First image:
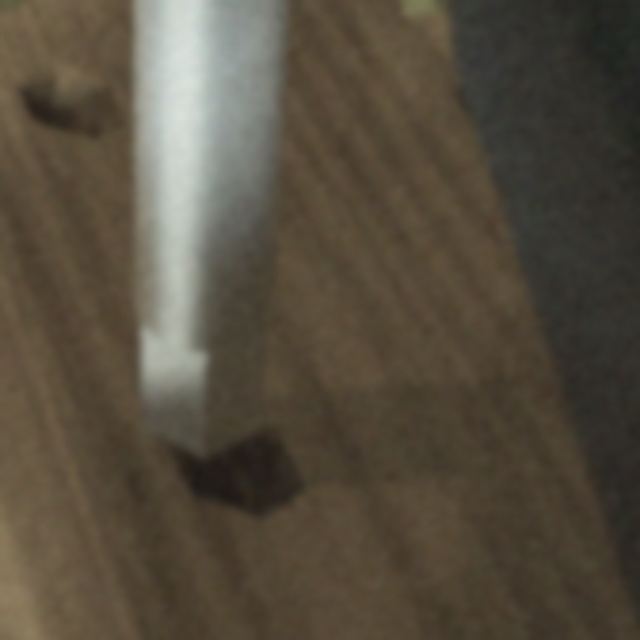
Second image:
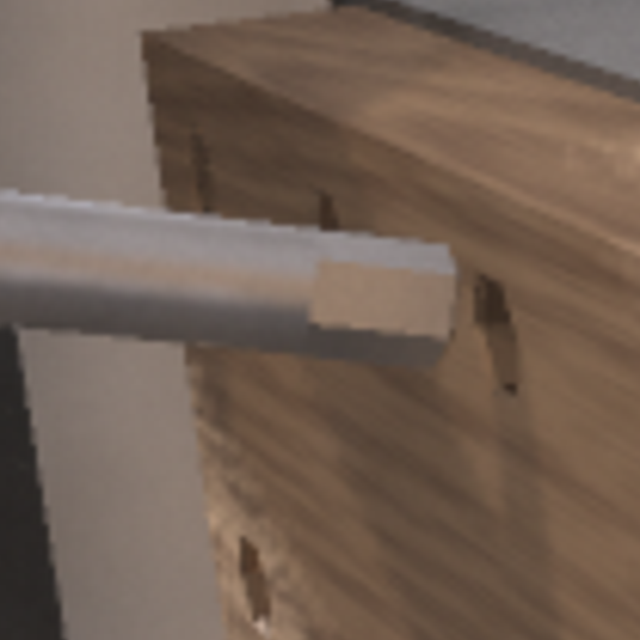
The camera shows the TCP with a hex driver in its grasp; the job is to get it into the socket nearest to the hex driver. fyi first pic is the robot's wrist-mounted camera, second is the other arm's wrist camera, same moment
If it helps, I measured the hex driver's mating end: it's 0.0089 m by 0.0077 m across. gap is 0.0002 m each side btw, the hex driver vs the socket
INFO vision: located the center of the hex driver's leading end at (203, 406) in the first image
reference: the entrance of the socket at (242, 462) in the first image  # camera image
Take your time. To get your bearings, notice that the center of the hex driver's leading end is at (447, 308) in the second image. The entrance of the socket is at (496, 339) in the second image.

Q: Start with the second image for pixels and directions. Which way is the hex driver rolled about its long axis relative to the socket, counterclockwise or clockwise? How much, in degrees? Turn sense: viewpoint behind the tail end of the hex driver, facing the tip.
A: 18° clockwise

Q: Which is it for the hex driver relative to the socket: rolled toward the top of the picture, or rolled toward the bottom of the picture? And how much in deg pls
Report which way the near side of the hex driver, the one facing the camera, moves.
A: 18° down
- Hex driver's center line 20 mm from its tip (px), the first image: (208, 180)
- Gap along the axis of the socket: 3.6 mm
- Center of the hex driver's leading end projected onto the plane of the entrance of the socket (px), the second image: (497, 299)

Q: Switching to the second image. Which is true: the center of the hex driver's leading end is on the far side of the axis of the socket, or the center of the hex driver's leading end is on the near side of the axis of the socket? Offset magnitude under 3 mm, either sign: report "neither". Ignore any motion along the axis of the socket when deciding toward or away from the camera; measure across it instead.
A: neither
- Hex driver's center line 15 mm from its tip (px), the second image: (226, 283)
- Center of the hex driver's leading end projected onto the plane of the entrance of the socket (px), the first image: (191, 450)

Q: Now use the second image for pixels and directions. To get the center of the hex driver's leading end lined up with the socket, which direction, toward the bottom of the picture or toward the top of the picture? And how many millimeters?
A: 2.8 mm down
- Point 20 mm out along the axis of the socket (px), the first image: (319, 207)

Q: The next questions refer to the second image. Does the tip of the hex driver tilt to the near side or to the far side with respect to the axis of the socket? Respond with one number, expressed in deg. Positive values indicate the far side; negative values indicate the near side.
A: -3

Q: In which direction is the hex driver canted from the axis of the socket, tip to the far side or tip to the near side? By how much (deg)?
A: 3° to the near side
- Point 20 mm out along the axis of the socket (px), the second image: (210, 391)
